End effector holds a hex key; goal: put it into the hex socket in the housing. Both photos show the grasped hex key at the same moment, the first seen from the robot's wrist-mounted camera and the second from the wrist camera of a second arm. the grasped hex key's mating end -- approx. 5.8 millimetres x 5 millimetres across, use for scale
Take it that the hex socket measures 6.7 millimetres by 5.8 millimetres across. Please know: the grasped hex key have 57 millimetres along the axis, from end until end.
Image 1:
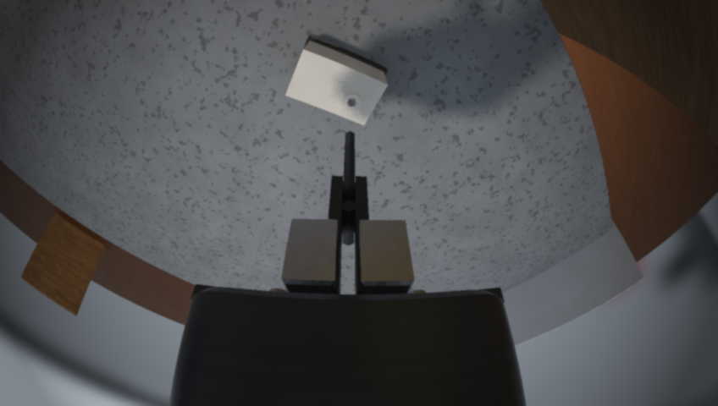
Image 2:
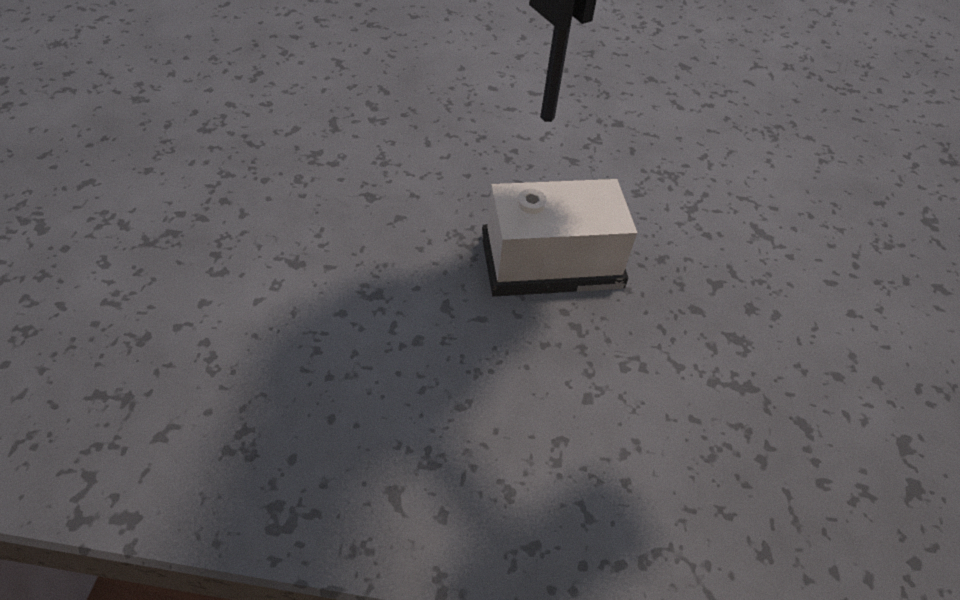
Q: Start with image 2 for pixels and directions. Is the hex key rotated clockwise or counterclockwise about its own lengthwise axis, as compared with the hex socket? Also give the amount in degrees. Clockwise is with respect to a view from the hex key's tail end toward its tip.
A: counterclockwise, 23.8°

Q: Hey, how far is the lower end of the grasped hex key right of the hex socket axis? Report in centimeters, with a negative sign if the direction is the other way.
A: 0.1
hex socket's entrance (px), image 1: (351, 102)
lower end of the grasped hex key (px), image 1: (350, 135)
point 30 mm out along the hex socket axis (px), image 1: (351, 124)
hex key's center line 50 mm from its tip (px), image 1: (348, 202)
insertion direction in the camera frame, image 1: [-0.02, -0.72, 0.69]
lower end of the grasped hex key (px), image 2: (547, 118)
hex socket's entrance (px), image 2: (532, 198)
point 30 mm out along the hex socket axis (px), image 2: (541, 143)
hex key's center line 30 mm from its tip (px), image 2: (558, 48)
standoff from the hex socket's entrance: 4.2 cm
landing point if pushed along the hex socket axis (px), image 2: (534, 198)
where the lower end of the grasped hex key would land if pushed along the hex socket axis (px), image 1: (350, 102)

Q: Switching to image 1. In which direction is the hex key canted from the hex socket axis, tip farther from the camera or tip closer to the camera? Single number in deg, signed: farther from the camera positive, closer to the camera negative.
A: 0.0
